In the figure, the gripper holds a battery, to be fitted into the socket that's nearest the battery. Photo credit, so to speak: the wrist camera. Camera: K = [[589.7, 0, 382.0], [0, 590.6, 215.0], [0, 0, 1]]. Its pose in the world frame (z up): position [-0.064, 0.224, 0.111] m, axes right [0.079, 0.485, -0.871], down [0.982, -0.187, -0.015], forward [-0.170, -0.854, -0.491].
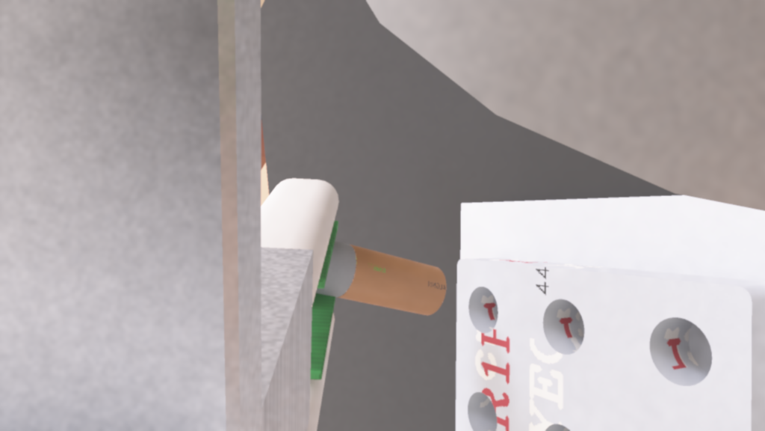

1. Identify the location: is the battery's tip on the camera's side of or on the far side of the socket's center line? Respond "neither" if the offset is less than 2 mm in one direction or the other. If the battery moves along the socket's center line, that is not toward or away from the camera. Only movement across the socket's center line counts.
Camera's side
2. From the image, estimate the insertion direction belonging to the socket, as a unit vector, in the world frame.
[0.00, 0.00, -1.00]
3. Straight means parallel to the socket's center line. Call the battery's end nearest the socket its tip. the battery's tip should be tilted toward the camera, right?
yes
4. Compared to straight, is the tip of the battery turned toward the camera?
No
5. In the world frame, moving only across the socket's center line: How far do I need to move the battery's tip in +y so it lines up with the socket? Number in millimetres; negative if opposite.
-6
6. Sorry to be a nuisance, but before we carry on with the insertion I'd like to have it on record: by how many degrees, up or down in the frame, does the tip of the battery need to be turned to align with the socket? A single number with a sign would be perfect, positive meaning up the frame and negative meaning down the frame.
+13°
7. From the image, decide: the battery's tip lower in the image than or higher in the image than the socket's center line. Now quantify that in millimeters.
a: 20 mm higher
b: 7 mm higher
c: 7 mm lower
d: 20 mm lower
b
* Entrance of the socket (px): (482, 309)
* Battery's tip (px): (430, 290)
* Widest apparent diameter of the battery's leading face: 49 px
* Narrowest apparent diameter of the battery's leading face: 30 px
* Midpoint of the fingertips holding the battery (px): (305, 258)
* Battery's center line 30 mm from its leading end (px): (344, 270)
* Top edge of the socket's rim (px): (480, 286)
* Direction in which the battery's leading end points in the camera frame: [0.81, 0.25, 0.53]
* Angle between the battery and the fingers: 64 deg
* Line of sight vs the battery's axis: 51 deg
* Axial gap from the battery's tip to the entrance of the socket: 23 mm
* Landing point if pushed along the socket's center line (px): (492, 287)
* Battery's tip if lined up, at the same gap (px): (421, 314)
